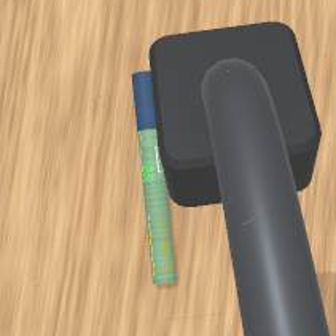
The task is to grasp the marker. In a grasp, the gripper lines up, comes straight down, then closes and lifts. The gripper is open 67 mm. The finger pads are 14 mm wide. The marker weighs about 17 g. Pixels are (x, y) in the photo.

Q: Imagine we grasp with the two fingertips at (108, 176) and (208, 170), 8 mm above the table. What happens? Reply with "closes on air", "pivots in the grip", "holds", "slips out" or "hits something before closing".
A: holds
